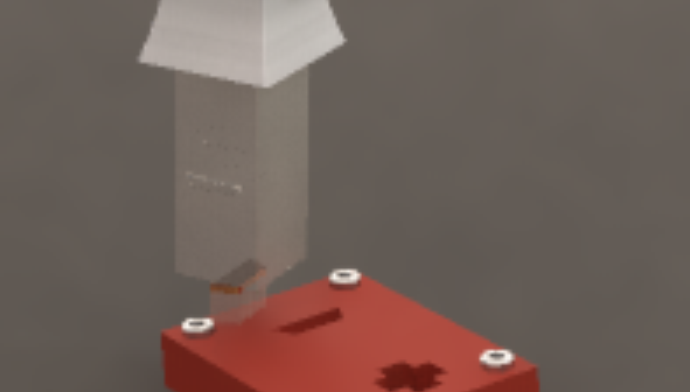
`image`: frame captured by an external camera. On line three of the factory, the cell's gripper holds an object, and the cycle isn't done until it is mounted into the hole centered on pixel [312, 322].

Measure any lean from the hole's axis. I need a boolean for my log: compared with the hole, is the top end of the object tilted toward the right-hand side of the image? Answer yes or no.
yes

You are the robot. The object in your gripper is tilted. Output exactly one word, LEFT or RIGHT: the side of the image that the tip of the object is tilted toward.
LEFT

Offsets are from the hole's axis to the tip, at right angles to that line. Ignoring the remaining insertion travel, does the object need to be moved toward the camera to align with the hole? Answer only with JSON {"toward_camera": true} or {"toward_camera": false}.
{"toward_camera": true}

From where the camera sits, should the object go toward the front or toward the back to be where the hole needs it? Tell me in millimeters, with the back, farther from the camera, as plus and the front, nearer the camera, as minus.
-4 mm

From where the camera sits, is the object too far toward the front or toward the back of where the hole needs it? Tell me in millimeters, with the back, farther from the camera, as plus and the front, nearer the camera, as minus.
+4 mm

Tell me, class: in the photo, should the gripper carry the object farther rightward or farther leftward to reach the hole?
It should carry it farther rightward.

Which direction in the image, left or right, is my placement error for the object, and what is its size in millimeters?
Left, 14 mm

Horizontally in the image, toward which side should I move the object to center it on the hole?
The right.

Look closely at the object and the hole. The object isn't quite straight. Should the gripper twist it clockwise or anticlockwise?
clockwise

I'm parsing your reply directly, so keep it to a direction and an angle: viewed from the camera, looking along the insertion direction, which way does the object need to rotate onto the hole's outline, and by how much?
clockwise 27°

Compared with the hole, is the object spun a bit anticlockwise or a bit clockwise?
anticlockwise
